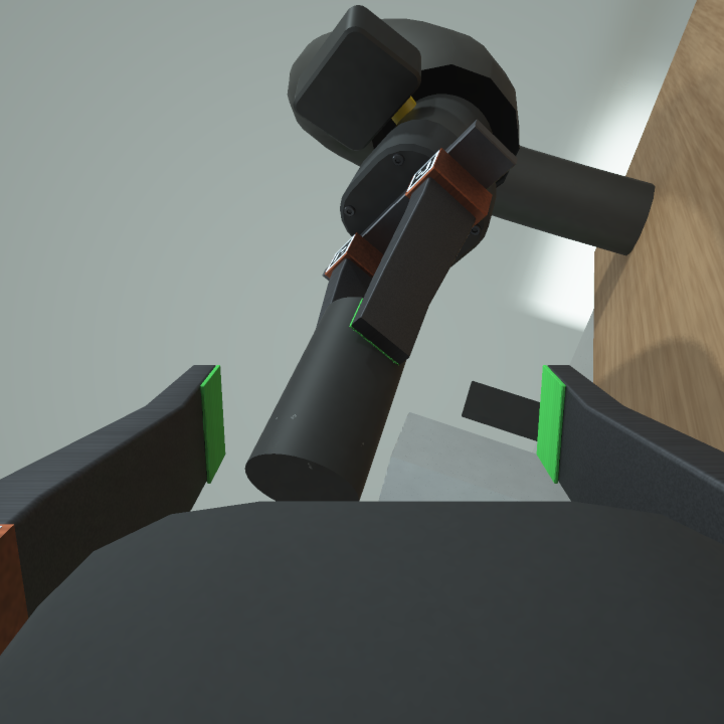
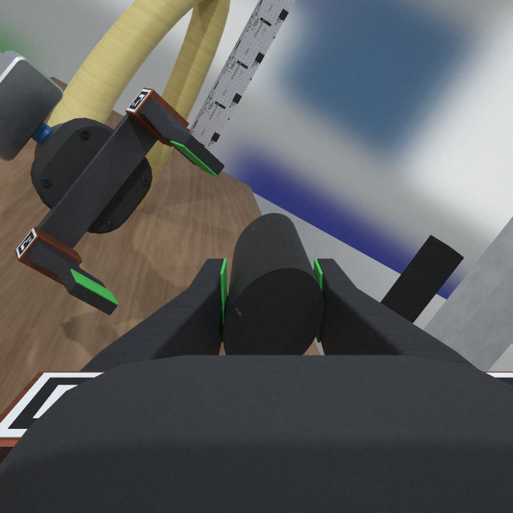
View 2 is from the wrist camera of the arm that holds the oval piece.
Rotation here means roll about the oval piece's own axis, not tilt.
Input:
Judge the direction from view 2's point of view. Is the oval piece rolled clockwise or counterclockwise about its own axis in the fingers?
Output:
clockwise
